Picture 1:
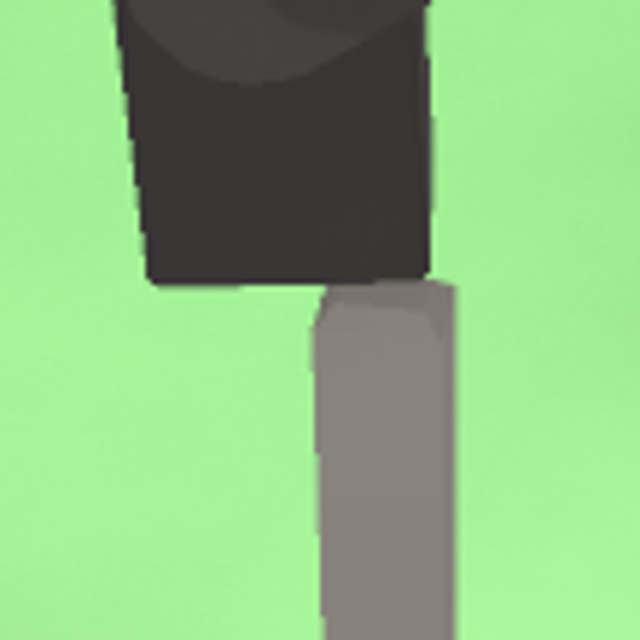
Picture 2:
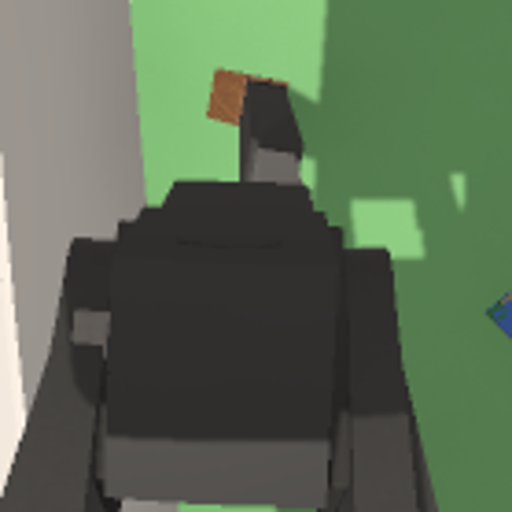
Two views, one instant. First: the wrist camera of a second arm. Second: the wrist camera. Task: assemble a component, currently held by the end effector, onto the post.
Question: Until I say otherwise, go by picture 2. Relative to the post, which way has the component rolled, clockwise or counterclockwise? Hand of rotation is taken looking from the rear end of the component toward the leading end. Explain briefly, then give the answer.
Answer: Across its leading end, its midline runs from (169, 252) to (308, 257)
Matched to the post, that would run from (170, 243) to (307, 266)
So it's rolled about 8° counterclockwise
=> Counterclockwise
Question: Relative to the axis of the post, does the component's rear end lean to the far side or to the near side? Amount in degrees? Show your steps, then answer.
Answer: If it were straight, the component would be seen about 15° from end-on
It's seen about 13° from end-on
Its rear end leans 15 - 13 = 2° to the near side, so its leading end points to the far side
=> Near side, 2 degrees
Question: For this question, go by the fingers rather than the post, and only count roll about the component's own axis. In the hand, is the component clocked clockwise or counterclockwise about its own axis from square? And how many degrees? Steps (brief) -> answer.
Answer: Across its leading end, its midline runs from (169, 252) to (308, 257)
Square in the fingers, that would run from (169, 252) to (308, 257)
So it's rolled about 0°
=> 0 degrees
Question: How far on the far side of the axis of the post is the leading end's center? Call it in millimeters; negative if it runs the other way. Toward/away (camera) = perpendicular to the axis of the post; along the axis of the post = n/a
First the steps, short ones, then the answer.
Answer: Picture 2: leading end at (238, 255), post at (285, 275)
Picture 1: leading end at (294, 213), post at (384, 290)
Let g be the gap along the axis, d the offset away from picture 2's camera, and s the offset to the right in picture 2
s ≈ -5.3 mm
In picture 2 it looks -3.1 mm out along the axis: 0.28 g + 0.96 d + 0.06 s = -3.1
In picture 1 it looks 5.1 mm out along the axis: 0.8 g + 0.04 d + 0.6 s = 5.1
Solving: g = 10.7 mm, d = -6.0 mm
=> -6.0
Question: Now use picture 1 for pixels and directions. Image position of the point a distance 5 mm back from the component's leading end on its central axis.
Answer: (288, 150)
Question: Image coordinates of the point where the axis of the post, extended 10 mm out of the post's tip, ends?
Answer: (382, 170)
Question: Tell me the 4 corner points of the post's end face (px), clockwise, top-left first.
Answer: (345, 270), (432, 278), (423, 311), (335, 303)
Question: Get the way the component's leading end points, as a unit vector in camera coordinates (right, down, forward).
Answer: [0.01, 0.78, 0.63]
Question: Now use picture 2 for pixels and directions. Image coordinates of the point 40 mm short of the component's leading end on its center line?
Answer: (223, 362)
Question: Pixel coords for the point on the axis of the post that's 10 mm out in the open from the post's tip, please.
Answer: (289, 299)
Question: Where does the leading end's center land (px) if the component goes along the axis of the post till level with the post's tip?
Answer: (238, 233)
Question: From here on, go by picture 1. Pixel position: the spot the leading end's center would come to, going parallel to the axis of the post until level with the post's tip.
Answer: (299, 343)
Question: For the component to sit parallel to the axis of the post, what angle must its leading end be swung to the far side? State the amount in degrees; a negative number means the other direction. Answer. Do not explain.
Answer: -1
